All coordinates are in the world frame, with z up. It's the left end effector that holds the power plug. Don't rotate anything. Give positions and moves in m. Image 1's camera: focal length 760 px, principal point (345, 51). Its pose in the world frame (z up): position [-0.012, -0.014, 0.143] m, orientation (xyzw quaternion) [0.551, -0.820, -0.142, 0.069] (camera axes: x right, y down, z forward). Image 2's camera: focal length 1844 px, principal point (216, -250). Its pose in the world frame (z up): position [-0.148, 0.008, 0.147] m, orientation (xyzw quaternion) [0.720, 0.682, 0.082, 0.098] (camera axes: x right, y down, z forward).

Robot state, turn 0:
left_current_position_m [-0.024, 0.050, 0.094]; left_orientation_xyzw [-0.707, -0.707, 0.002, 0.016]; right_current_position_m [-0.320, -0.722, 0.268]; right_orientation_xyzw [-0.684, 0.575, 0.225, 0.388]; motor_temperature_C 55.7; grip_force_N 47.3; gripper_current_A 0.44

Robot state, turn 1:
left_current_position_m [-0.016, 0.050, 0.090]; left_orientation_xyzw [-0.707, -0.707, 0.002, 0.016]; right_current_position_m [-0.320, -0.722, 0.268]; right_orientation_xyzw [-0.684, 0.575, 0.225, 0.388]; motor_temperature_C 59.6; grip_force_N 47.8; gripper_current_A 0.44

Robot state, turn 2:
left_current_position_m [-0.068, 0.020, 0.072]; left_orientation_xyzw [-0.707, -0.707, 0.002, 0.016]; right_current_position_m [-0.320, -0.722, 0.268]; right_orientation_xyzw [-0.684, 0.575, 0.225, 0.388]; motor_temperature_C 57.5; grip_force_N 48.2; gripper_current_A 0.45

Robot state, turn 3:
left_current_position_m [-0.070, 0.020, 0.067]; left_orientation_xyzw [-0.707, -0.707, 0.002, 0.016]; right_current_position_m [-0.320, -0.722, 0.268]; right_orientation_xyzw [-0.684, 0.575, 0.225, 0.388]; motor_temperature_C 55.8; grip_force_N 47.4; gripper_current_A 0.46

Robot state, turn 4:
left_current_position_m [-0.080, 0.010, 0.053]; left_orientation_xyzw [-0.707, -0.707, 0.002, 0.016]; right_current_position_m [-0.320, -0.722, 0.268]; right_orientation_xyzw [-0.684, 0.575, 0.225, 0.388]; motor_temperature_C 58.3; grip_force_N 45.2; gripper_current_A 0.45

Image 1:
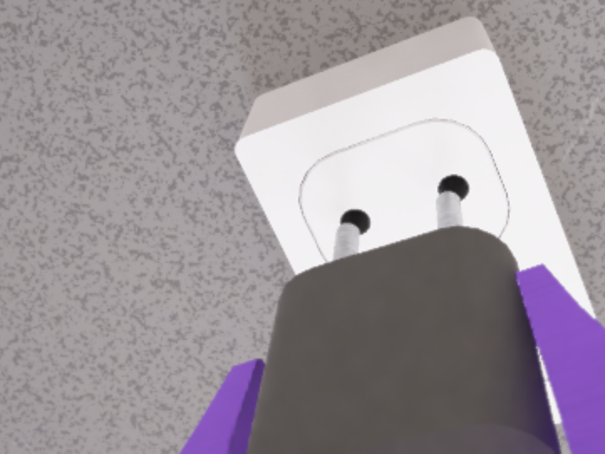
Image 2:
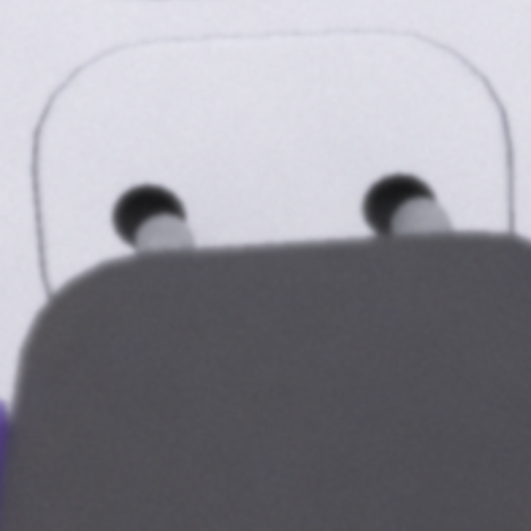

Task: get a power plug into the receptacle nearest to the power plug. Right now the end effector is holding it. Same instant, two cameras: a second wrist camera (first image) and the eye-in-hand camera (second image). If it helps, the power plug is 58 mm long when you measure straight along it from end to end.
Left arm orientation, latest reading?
[-0.707, -0.707, 0.002, 0.016]
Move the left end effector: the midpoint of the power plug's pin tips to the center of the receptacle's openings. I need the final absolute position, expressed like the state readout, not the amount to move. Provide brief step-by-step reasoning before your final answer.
Now at [-0.080, 0.010, 0.053]
Move by [0.000, -0.001, -0.003]
x: -0.080 + 0.000 = -0.080
y: 0.010 - 0.001 = 0.009
z: 0.053 - 0.003 = 0.050
So: [-0.080, 0.009, 0.050]
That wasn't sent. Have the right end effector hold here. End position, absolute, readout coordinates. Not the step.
[-0.320, -0.722, 0.268]
